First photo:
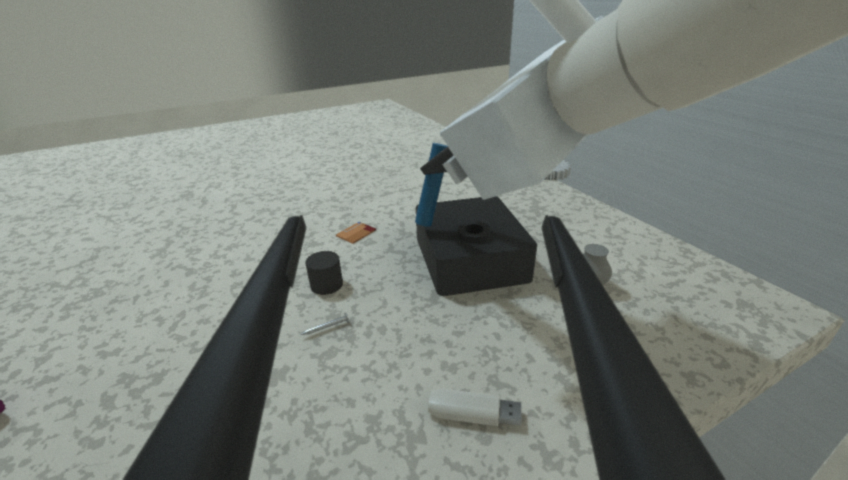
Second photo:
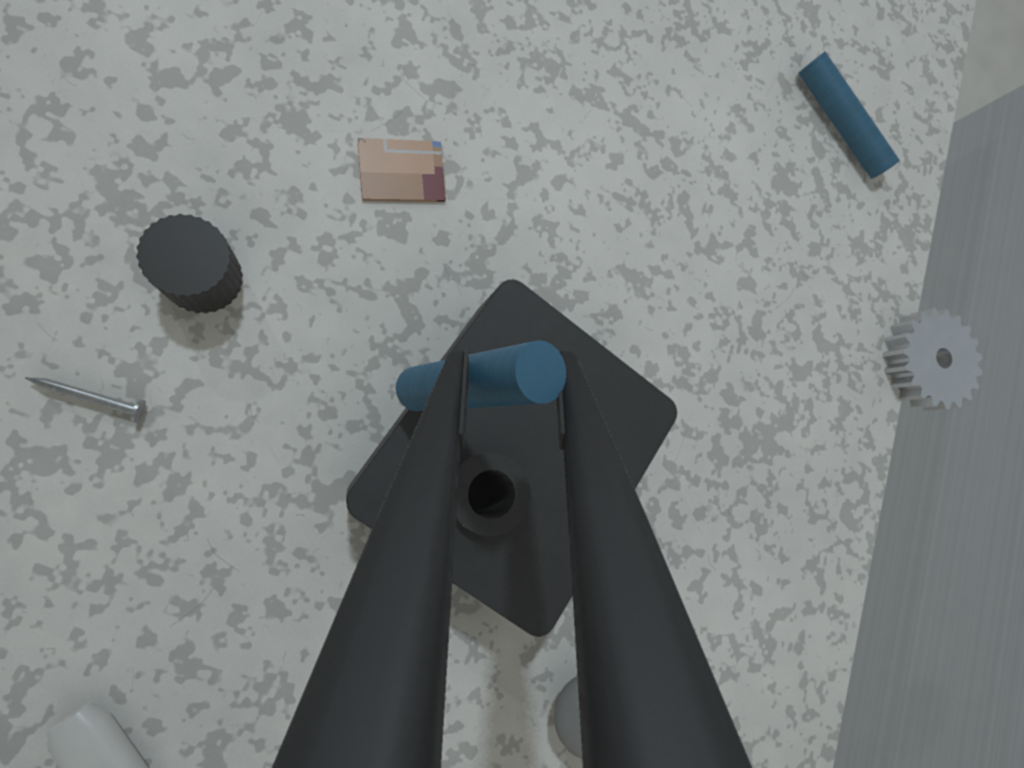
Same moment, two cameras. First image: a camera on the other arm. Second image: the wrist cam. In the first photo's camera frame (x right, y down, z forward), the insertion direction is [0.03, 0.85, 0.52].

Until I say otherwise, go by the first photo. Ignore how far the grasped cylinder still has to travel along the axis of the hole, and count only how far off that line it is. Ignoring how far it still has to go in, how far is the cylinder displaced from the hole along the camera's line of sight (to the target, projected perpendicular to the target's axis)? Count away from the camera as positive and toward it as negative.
+3 mm

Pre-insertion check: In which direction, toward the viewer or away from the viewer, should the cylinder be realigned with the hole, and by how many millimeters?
Toward the viewer, 3 mm

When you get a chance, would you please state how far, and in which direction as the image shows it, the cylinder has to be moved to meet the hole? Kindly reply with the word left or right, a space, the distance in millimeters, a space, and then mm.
right 40 mm

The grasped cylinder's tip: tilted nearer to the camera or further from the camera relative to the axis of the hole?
nearer

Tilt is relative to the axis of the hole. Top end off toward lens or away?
away

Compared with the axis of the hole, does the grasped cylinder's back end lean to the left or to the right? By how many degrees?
right, 13°
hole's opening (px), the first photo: (474, 228)
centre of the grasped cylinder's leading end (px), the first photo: (423, 223)
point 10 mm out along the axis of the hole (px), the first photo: (474, 217)
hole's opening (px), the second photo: (491, 494)
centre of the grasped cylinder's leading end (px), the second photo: (416, 388)
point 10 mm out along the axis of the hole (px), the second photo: (499, 496)
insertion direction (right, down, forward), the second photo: [-0.27, 0.11, 0.96]
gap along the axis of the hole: 3 mm
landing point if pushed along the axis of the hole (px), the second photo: (415, 389)
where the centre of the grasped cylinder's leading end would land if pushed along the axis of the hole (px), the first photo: (423, 227)

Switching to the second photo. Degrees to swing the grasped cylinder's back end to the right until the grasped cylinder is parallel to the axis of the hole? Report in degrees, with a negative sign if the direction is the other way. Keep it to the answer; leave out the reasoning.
-19

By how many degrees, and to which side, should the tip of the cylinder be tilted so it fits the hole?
19° to the right

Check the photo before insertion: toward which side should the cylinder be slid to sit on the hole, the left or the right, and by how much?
The right, 24 mm

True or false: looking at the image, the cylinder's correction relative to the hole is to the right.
True
